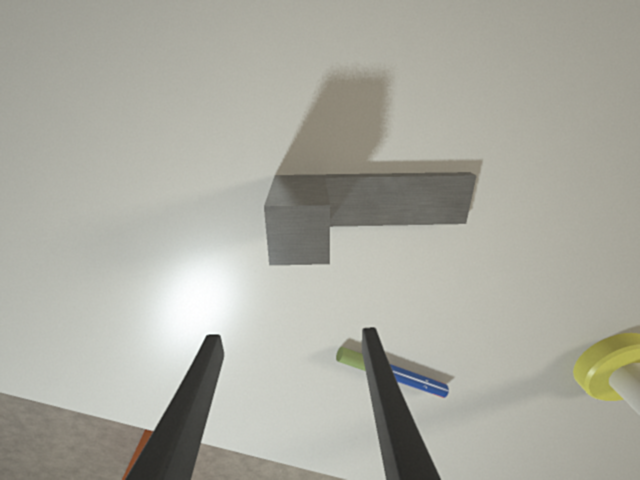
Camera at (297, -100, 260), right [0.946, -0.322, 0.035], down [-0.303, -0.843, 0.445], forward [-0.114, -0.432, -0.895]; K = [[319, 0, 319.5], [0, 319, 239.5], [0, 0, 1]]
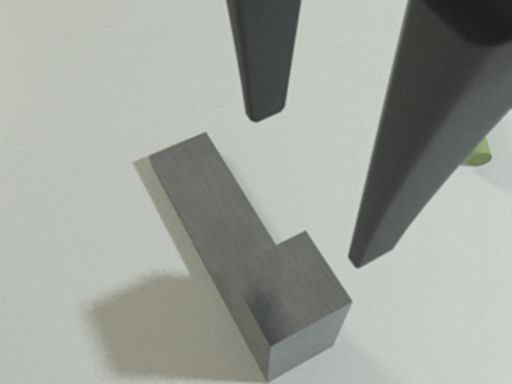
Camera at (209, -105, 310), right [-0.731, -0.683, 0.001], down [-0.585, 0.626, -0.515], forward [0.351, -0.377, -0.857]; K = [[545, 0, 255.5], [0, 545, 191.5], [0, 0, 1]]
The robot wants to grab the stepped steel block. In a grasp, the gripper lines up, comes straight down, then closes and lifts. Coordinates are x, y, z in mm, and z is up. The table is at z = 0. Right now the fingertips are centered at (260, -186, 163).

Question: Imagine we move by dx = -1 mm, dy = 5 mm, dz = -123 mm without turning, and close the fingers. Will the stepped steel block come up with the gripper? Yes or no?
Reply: Yes
